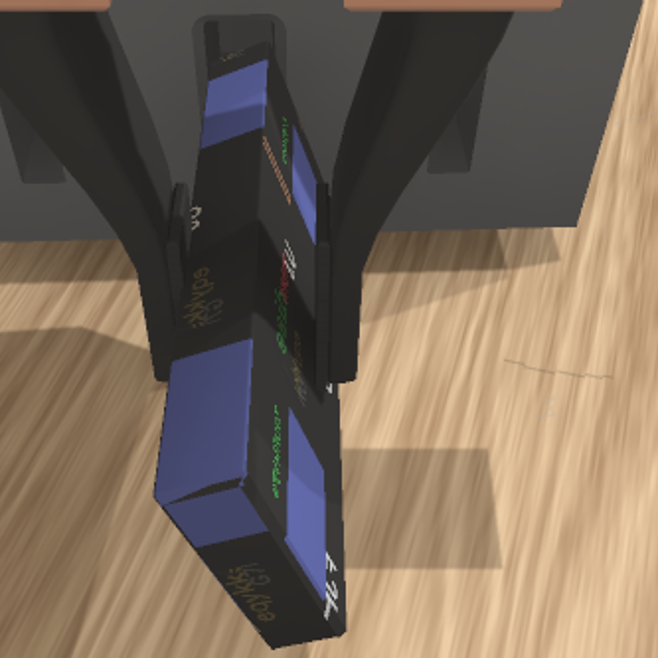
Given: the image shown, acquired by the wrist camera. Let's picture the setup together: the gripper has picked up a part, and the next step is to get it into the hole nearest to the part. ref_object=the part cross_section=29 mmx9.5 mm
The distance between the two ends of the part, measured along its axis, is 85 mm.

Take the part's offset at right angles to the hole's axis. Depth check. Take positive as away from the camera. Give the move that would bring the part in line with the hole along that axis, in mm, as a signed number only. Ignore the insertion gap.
-0.9
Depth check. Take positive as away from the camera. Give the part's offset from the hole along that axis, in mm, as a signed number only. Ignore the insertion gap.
+0.9
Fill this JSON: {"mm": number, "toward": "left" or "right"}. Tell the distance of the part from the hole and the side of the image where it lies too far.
{"mm": 4.9, "toward": "right"}
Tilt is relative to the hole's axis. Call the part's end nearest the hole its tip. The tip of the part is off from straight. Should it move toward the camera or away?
toward
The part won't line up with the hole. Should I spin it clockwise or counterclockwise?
Spin it 20° clockwise.
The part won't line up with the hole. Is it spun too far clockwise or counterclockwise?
It's spun 20° too far counterclockwise.
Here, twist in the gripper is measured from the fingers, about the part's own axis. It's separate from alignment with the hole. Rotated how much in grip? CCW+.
+20°
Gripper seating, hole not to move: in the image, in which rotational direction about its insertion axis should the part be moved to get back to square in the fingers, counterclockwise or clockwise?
Clockwise
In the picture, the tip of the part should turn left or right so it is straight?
left
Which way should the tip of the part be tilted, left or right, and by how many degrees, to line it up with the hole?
Left, 3 degrees
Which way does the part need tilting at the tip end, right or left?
Left
